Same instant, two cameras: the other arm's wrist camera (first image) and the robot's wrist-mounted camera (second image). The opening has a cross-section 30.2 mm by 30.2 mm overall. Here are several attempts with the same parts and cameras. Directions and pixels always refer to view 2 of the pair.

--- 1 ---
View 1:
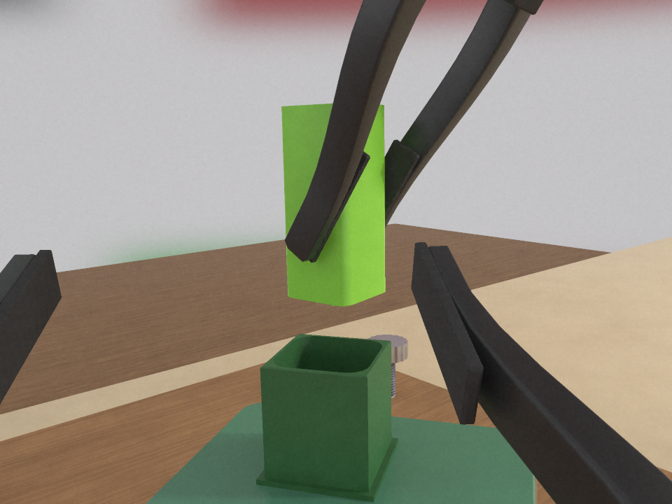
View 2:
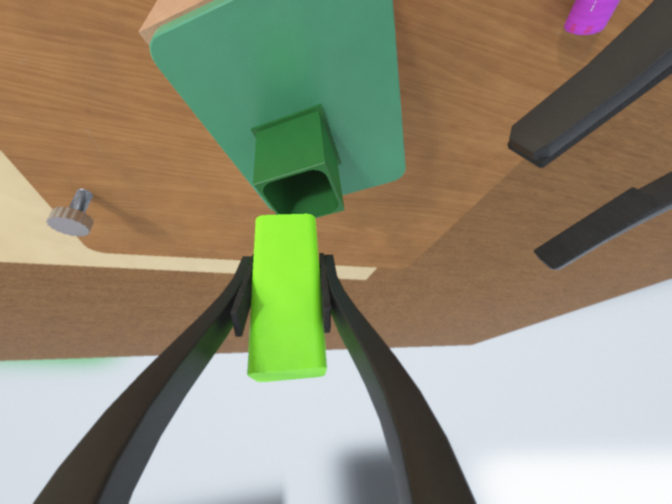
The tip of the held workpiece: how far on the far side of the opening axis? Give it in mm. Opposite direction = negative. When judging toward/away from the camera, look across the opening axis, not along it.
2.2
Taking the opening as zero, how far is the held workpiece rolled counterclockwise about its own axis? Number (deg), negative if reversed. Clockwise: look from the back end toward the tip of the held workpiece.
-20
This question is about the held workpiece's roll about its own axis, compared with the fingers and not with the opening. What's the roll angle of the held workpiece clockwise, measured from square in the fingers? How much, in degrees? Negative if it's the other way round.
0
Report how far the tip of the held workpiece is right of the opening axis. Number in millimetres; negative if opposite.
-7.2
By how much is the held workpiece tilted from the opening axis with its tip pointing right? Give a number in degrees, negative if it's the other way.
0

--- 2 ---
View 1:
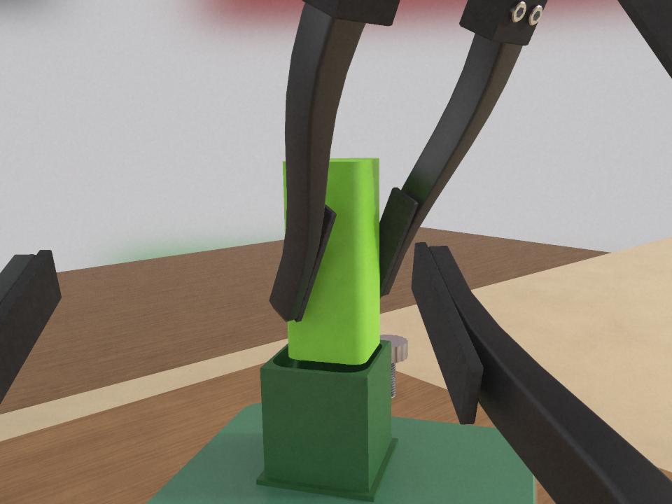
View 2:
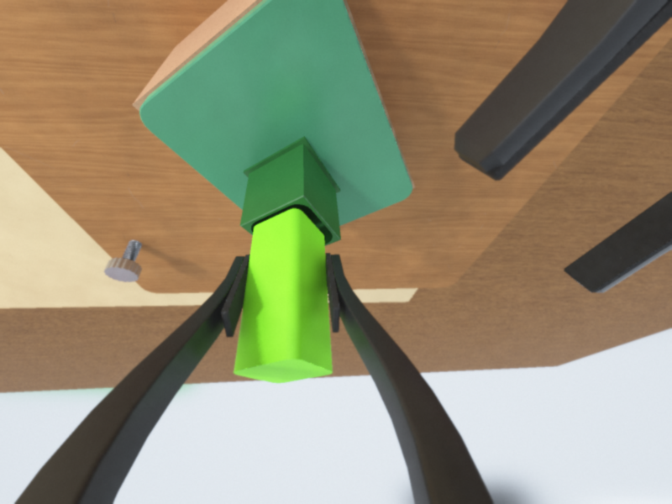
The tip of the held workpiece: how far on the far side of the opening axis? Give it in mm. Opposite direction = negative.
-1.7
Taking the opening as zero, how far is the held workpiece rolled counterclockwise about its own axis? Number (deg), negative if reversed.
0
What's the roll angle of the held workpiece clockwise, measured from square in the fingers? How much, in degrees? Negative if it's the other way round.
-31
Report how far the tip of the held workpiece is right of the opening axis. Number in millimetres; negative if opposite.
-1.3
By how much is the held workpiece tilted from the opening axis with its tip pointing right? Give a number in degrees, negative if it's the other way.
0

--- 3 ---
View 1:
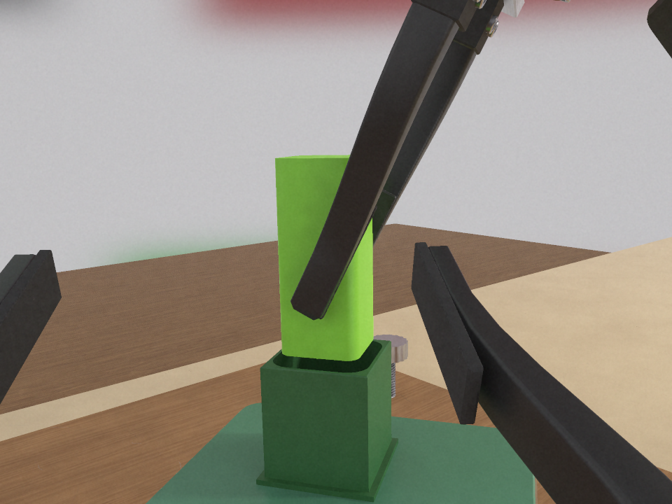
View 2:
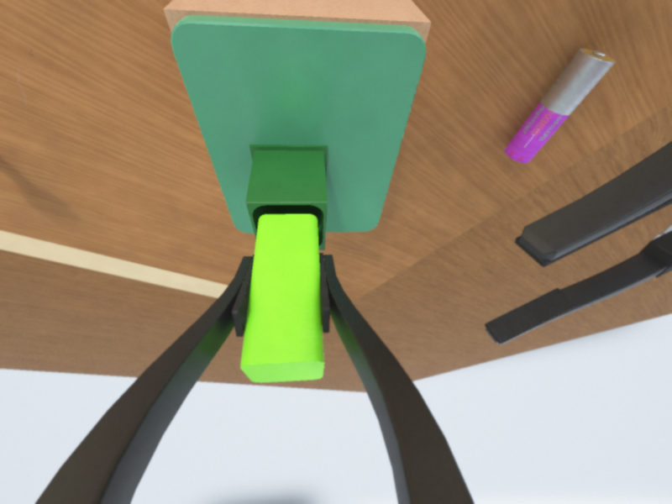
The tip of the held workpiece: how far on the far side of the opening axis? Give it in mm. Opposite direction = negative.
0.0
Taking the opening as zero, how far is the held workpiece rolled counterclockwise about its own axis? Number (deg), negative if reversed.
0
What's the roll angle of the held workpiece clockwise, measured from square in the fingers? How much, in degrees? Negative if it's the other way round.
0
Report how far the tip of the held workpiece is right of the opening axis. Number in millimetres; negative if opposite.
0.0
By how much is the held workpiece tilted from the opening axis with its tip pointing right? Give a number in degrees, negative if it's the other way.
0
